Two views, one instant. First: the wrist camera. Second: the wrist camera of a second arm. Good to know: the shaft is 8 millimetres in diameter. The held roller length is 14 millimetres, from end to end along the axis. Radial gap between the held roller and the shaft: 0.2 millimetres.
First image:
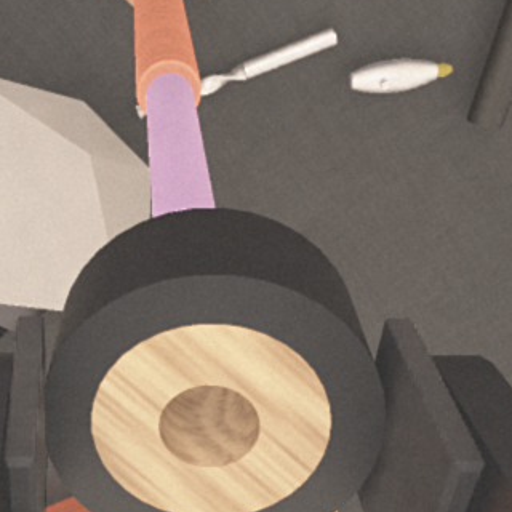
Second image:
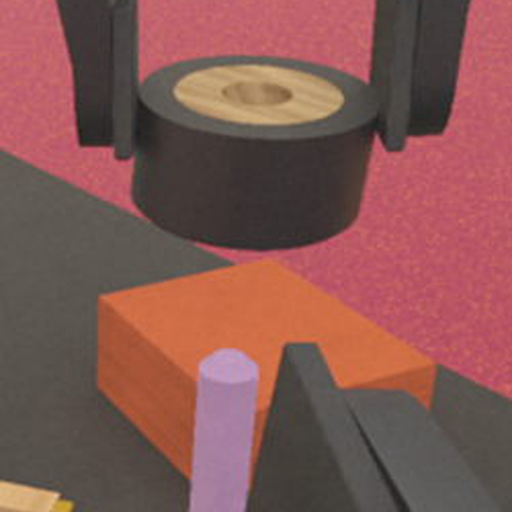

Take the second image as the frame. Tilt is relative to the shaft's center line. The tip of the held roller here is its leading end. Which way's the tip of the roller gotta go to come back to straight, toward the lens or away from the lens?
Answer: Toward
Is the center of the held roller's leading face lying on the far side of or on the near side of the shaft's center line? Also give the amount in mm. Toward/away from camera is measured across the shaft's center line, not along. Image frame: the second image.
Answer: 2.1 mm to the near side
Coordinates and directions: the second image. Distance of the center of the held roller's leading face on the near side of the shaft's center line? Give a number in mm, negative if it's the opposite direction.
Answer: +2.1
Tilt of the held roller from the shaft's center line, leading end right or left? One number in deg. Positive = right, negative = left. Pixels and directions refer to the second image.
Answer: -3
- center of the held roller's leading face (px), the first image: (204, 340)
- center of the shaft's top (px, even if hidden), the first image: (187, 245)
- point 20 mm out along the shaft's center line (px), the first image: (199, 338)
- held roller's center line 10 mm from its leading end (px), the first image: (207, 398)
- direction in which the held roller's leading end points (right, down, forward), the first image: [0.11, -0.49, 0.86]
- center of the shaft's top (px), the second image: (229, 356)
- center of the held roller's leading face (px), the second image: (241, 202)
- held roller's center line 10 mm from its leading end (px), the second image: (252, 127)
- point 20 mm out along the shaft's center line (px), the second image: (240, 221)
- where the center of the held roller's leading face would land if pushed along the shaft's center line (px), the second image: (228, 363)
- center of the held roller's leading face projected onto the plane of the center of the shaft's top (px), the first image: (190, 229)
